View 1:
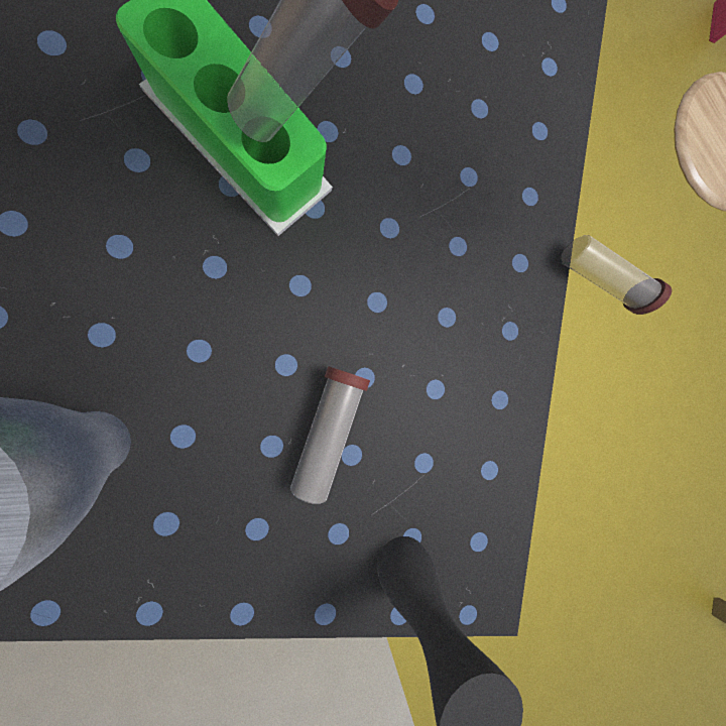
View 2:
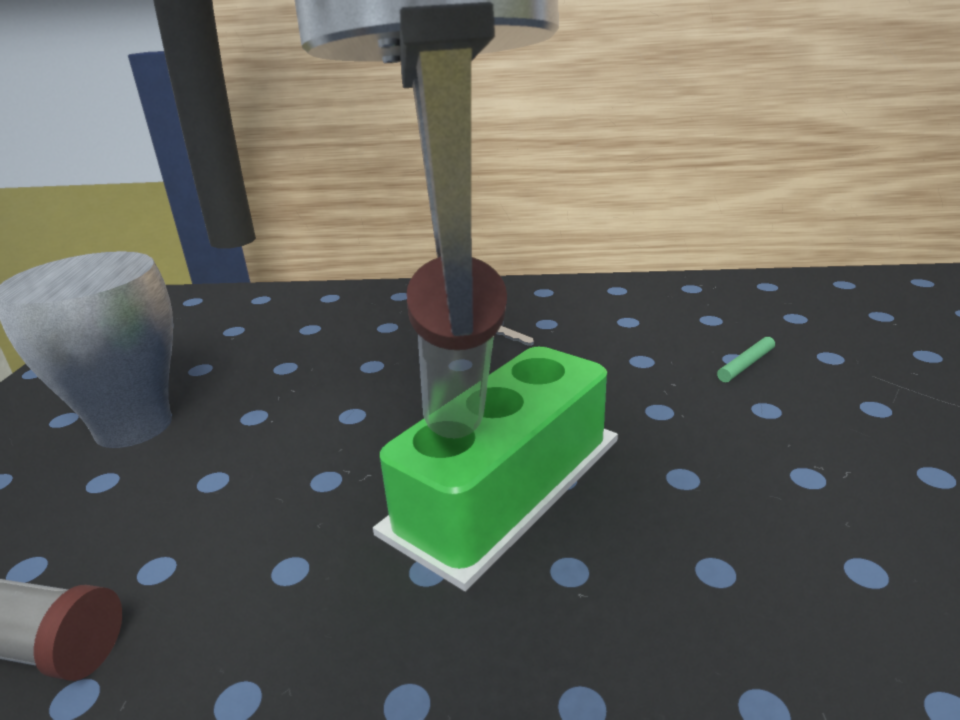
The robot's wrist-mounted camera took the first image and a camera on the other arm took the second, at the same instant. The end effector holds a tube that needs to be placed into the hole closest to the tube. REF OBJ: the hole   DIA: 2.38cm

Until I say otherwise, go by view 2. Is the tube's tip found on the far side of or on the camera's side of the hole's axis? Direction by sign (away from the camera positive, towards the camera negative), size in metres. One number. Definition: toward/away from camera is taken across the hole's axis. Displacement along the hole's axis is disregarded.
+0.0059

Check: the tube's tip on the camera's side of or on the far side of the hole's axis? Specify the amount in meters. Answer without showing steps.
0.0059 m to the far side

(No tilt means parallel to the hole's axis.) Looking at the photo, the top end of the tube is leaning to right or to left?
right

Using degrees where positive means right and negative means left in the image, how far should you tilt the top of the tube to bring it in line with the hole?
-2°

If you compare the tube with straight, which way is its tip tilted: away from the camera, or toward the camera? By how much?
Away from the camera, 33 degrees

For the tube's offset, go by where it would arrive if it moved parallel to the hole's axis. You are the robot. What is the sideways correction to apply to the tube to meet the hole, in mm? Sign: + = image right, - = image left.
-4.5 mm

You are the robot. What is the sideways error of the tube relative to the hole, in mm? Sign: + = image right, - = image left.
+4.5 mm
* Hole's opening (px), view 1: (266, 140)
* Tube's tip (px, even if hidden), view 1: (251, 116)
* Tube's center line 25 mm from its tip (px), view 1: (277, 78)
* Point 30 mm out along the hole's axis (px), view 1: (258, 86)
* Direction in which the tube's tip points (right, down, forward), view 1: [-0.69, 0.03, 0.72]
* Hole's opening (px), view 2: (444, 438)
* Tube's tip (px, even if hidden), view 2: (453, 411)
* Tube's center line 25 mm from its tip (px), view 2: (454, 380)
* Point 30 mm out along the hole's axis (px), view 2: (437, 369)
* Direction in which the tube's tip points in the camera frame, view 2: [-0.05, 0.49, 0.87]
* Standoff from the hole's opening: 0.0082 m
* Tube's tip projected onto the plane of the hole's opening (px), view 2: (454, 428)
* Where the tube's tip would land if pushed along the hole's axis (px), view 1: (254, 129)
